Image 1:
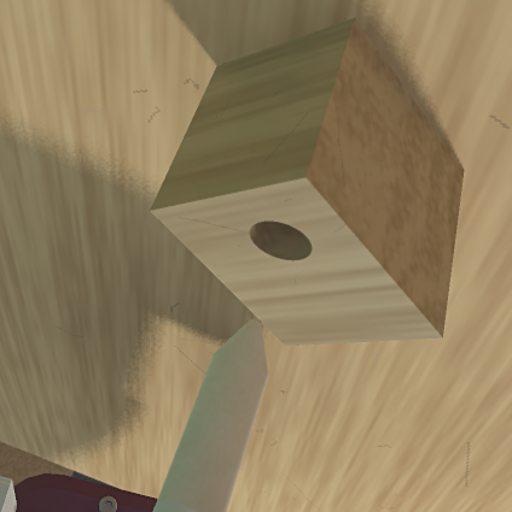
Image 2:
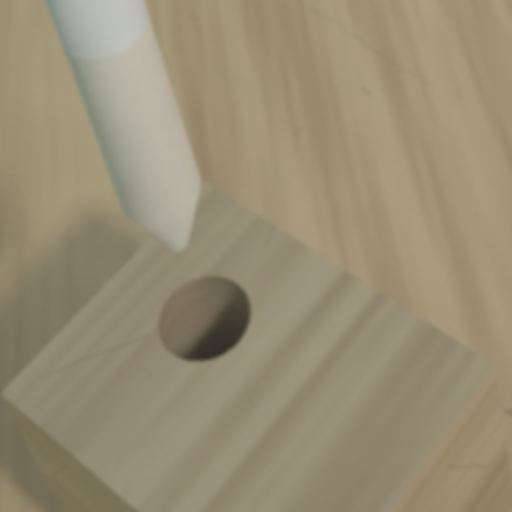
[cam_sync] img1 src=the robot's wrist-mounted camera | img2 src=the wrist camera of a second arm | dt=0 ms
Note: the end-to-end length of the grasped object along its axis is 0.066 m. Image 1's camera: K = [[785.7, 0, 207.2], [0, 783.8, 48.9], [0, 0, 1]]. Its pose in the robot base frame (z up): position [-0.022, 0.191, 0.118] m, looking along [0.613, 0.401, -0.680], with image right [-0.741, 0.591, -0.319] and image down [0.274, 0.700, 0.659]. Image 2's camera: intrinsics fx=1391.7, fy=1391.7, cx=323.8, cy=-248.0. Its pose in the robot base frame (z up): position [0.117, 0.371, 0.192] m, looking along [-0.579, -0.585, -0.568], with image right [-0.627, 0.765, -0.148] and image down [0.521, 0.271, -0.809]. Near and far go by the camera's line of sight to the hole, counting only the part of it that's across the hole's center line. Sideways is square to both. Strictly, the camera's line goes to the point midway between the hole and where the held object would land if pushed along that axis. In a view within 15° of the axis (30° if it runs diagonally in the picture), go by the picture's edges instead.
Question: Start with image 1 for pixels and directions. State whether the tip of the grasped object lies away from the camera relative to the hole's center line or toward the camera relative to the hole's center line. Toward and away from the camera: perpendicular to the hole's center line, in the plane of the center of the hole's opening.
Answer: Away
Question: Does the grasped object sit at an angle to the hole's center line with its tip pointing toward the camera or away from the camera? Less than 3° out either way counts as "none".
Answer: Away
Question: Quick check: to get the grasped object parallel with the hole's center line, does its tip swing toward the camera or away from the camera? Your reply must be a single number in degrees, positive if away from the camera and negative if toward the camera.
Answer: -7
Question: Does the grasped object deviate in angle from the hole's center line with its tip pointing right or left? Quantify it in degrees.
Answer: Right, 2°
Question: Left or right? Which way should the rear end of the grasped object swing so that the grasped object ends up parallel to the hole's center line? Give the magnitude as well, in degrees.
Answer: Right, 2°
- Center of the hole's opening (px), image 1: (280, 241)
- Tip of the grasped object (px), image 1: (255, 323)
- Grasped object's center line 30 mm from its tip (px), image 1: (192, 504)
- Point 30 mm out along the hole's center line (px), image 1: (230, 402)
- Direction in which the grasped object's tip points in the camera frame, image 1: [0.33, -0.57, 0.75]
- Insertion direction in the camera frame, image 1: [0.32, -0.66, 0.68]
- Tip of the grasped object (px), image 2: (178, 243)
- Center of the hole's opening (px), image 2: (204, 317)
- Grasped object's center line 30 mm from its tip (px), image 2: (110, 44)
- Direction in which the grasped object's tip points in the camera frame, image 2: [0.19, 0.86, 0.47]
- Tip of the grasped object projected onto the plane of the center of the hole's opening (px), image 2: (205, 323)
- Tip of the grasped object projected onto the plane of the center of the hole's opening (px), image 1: (280, 243)
